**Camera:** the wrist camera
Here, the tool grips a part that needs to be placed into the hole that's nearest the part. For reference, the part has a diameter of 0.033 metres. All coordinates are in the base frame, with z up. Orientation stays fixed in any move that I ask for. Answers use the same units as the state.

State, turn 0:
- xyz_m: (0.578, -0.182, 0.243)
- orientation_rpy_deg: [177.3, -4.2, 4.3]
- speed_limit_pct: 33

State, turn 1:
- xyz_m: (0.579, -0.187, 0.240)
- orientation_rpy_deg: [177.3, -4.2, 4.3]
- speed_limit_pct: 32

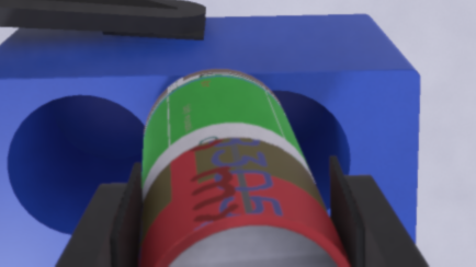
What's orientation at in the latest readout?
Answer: [177.3, -4.2, 4.3]
